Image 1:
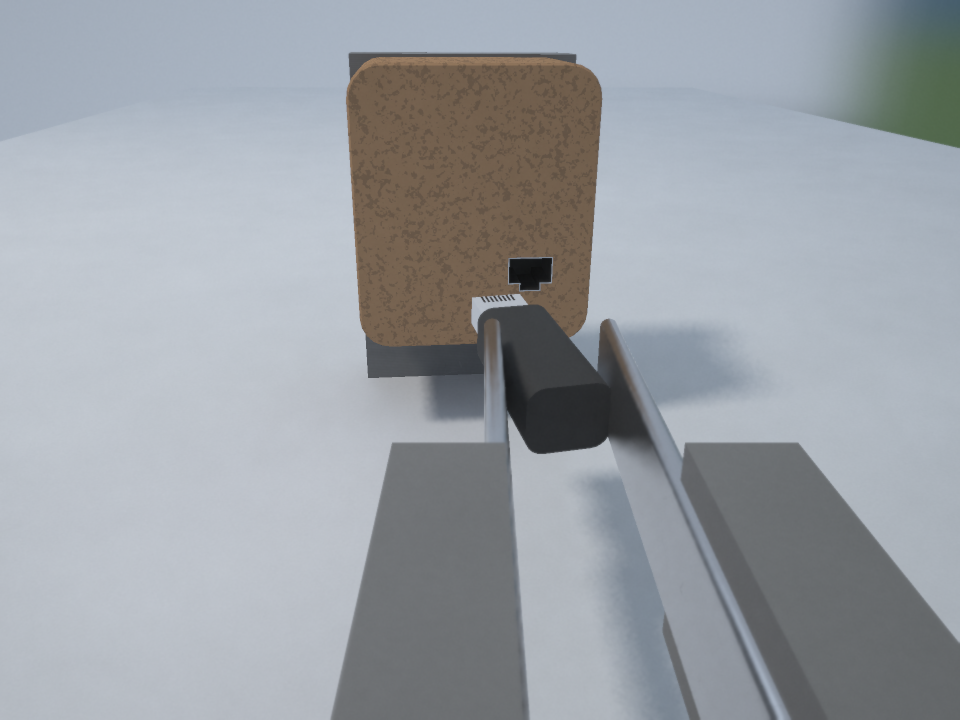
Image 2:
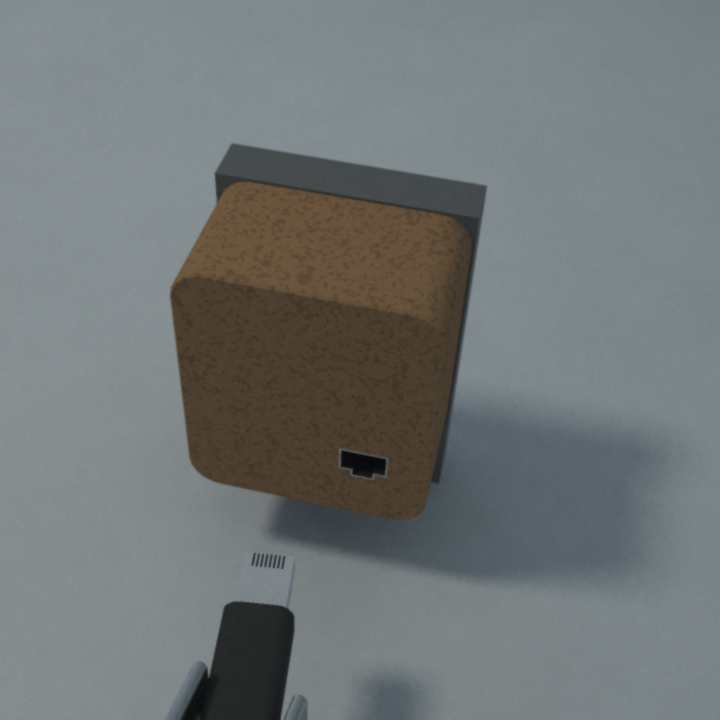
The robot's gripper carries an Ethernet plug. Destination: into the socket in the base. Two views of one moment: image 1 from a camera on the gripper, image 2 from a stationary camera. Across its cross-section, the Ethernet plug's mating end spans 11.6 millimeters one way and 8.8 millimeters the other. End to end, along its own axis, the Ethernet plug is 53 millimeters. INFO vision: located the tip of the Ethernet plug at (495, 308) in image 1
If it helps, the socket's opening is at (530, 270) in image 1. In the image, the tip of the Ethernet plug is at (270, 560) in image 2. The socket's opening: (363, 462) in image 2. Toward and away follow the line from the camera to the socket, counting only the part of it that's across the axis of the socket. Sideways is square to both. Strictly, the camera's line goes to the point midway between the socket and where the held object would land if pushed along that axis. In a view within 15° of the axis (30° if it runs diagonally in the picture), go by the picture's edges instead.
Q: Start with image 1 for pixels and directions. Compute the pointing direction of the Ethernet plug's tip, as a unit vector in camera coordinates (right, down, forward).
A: [-0.23, -0.43, 0.88]
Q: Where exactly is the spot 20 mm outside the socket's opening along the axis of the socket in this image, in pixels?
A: (542, 293)
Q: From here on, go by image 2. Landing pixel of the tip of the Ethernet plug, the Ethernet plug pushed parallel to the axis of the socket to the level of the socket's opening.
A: (309, 446)
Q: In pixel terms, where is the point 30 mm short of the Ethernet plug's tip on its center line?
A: (248, 679)
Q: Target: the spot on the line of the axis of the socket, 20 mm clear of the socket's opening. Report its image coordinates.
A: (345, 524)
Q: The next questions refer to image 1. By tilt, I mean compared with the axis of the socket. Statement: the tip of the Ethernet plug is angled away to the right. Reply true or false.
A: false
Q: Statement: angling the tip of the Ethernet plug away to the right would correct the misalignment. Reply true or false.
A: true
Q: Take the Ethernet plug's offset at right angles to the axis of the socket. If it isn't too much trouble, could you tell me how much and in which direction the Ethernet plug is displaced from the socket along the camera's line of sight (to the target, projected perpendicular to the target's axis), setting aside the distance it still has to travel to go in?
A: 8.1 mm toward the camera
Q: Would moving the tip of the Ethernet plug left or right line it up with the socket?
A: right
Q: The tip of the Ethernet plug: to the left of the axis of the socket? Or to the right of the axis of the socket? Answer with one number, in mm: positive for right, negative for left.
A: -12.2
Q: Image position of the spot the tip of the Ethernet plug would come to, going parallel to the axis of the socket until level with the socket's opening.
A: (479, 264)
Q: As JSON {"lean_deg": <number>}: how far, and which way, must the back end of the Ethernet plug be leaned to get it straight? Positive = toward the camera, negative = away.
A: {"lean_deg": 5}
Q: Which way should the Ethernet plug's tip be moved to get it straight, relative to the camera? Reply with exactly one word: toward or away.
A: away
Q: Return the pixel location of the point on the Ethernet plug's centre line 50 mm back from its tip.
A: (563, 410)
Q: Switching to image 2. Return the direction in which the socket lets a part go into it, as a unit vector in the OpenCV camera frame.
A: [0.21, -0.68, 0.70]
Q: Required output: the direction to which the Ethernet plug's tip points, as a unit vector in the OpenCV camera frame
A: [0.09, -0.72, 0.69]
